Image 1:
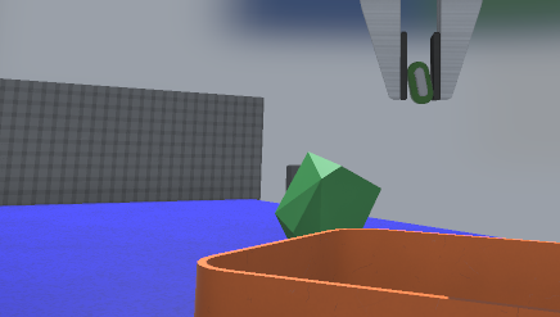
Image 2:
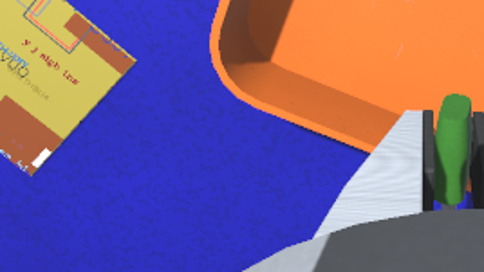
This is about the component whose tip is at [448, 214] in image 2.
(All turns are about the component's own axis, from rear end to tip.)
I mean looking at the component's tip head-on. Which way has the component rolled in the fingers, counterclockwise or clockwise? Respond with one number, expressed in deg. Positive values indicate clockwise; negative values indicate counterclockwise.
-11
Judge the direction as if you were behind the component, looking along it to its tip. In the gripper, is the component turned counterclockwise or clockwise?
Clockwise
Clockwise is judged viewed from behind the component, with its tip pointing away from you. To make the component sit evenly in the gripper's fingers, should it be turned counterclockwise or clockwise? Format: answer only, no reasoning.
Counterclockwise
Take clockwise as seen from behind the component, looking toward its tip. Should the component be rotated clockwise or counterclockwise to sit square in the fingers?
Counterclockwise
